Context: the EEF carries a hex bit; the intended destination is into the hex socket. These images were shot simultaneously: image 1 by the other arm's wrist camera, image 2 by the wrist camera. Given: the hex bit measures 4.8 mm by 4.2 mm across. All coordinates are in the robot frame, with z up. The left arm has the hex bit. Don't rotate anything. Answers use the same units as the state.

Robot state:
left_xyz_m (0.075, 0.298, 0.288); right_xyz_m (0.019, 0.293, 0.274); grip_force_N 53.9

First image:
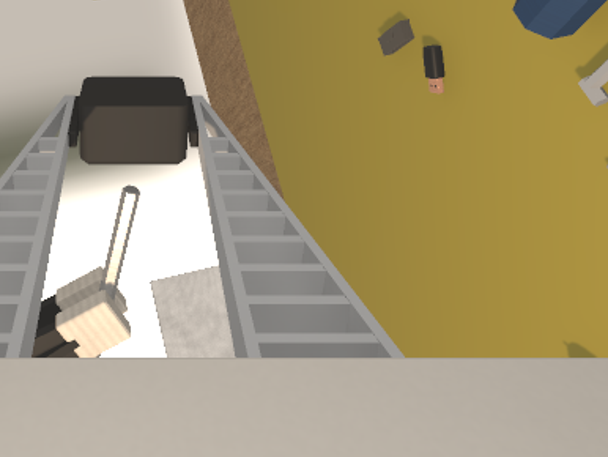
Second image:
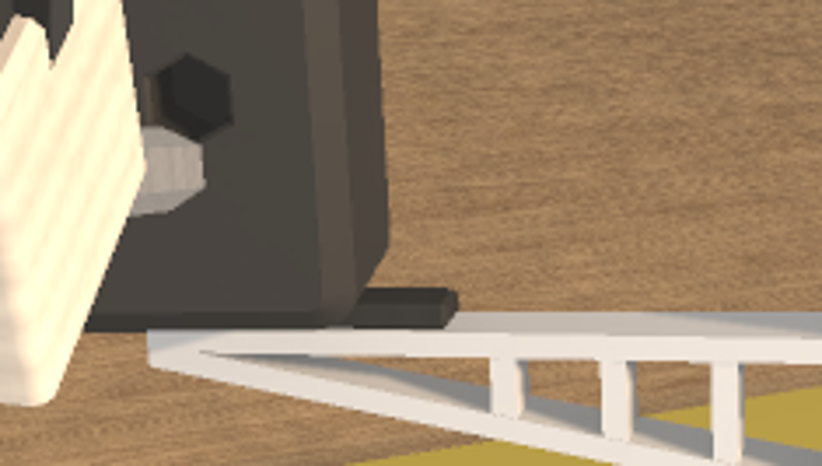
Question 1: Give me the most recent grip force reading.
53.9 N
